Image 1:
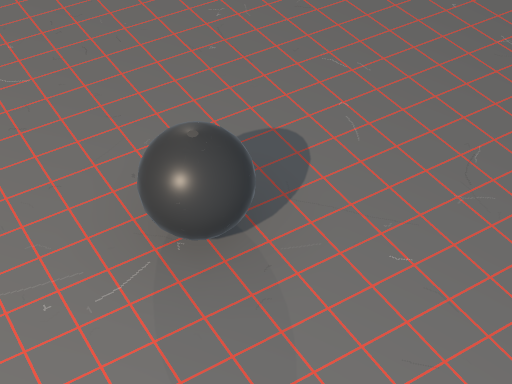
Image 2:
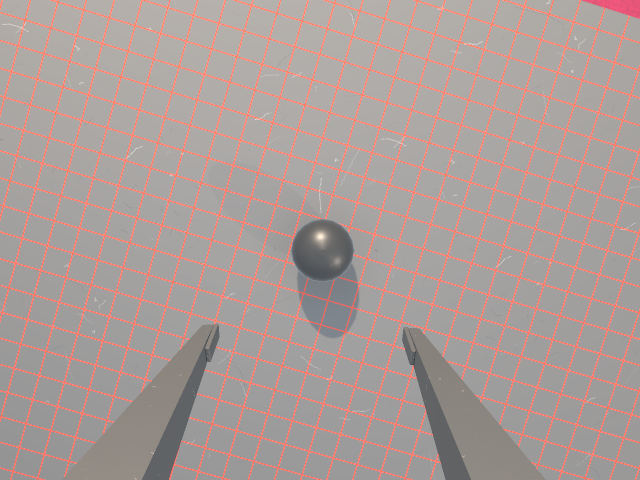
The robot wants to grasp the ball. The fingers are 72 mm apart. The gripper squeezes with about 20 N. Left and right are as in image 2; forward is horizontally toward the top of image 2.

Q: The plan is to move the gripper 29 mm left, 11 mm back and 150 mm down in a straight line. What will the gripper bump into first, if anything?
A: Nothing
